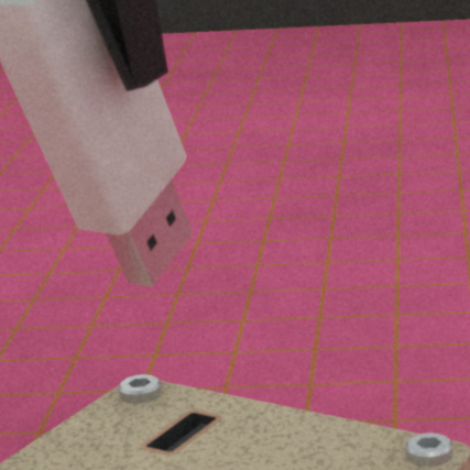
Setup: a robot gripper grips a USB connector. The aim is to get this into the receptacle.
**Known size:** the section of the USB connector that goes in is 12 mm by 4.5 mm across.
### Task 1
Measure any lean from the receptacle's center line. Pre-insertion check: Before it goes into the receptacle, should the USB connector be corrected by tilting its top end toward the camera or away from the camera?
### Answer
Its top end should be tilted 17° away from the camera.

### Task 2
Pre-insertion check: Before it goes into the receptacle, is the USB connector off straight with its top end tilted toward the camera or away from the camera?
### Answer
Its top end is tilted 17° toward the camera.

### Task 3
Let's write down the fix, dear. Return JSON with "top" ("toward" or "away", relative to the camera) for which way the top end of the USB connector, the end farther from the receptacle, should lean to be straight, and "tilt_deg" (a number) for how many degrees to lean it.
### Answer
{"top": "away", "tilt_deg": 17}

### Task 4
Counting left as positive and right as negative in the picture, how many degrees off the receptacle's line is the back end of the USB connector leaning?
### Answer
13°

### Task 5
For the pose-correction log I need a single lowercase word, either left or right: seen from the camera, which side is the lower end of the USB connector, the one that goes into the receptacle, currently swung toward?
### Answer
right

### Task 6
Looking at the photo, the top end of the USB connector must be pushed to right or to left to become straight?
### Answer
right

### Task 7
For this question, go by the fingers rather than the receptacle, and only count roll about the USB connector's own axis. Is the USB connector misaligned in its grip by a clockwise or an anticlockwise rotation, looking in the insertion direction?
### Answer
Clockwise

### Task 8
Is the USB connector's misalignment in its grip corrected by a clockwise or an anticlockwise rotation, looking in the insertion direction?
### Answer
Anticlockwise
